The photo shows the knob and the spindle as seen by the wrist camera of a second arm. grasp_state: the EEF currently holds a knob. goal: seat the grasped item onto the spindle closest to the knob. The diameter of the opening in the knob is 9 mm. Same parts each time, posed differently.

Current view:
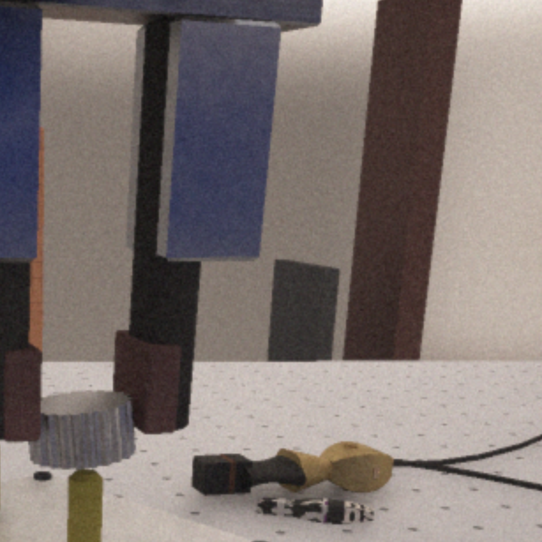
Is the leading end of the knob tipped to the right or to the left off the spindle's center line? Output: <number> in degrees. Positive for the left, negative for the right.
-6
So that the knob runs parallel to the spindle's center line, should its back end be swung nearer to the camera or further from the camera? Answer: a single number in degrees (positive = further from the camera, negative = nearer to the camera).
+2
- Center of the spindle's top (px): (85, 471)

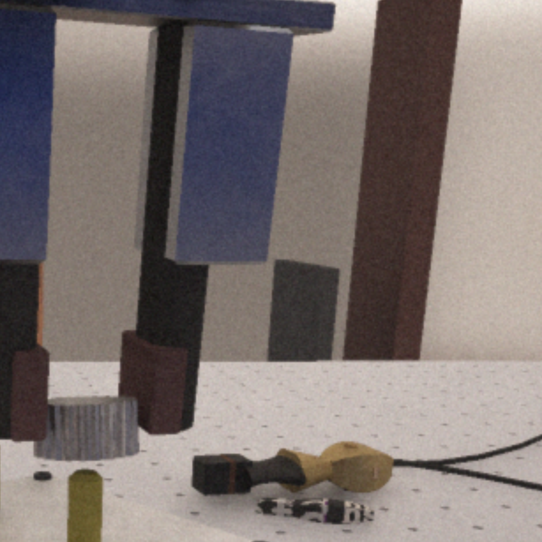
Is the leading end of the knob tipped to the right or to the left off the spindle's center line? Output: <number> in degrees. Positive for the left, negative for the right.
-3
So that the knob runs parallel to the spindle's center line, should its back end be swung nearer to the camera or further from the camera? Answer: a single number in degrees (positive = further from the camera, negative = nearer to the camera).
-6
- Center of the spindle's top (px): (85, 471)

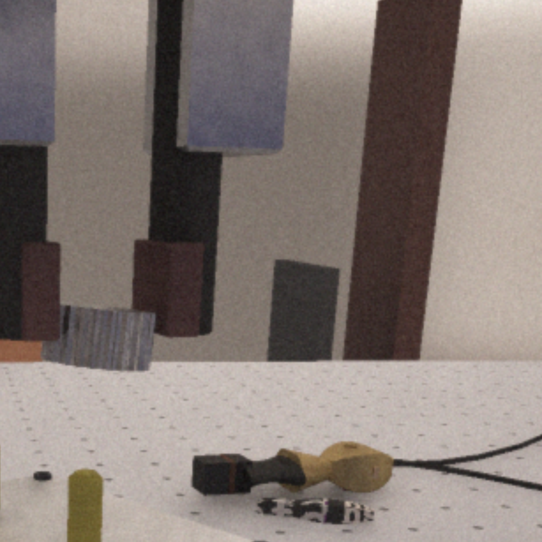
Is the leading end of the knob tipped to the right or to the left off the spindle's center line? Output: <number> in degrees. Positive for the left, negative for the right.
+5
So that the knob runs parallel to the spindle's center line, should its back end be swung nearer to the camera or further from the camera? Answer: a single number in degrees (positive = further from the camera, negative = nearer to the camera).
-3
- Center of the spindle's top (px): (85, 471)

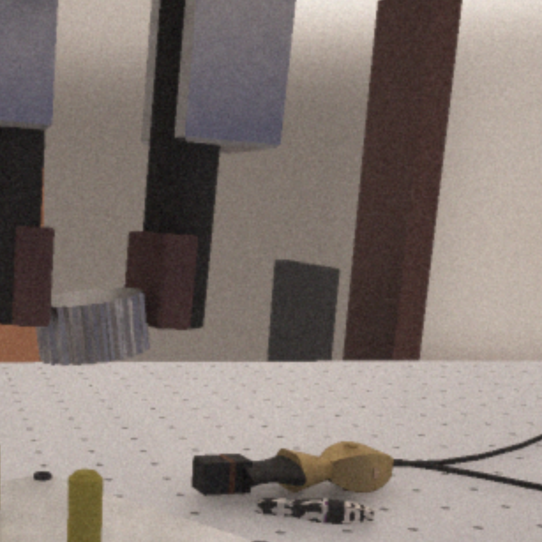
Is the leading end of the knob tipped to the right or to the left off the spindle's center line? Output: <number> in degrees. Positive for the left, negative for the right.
-8
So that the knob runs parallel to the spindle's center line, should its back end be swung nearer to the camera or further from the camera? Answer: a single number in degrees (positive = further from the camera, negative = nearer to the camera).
+3
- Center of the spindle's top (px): (85, 471)

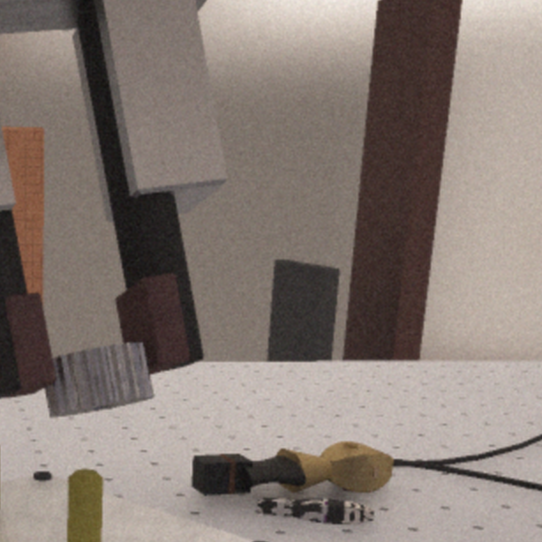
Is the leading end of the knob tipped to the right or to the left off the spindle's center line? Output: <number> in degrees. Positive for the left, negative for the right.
-12
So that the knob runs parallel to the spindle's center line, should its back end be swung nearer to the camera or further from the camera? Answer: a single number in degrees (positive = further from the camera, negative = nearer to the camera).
-15
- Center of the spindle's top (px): (85, 471)

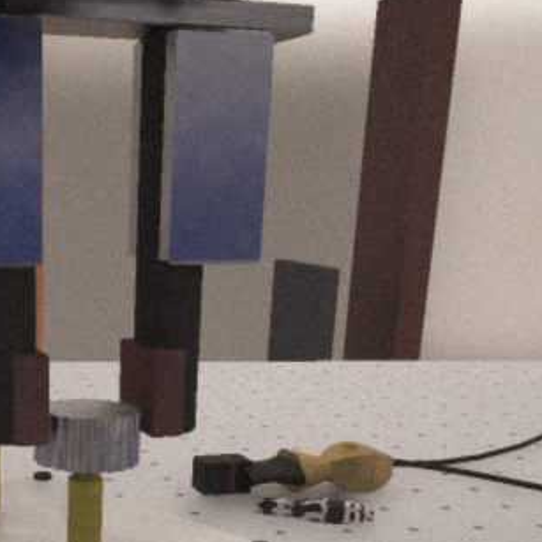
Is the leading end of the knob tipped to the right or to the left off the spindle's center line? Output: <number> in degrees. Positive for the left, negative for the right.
+1
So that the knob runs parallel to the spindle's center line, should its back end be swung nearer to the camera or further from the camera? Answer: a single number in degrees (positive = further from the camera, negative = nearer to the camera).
0
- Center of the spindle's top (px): (85, 471)
